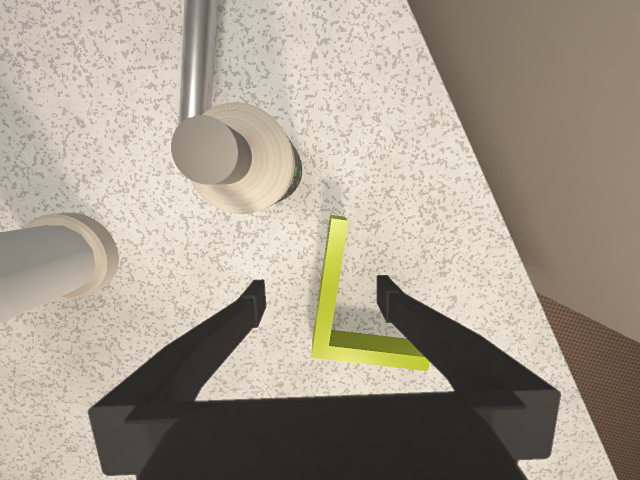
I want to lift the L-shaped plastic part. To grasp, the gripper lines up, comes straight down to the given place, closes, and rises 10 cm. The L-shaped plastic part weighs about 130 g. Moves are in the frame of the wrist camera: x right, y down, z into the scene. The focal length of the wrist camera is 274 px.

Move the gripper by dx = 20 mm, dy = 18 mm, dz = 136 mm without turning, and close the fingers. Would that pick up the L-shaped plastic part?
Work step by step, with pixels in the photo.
Open fingertips: [309, 285] and [368, 283]
Their height above the table: 14 mm
Way in: clear.
The fingers overlap it by 20 mm from their tips.
Width at the pads: 20 mm
Once gripped, the pads press on it head-on.
Weight: about 130 g
Center of mass: [349, 314], 39 mm horizontally from the middle of where it's gripped
The pads can hold that.
Answer: Yes.
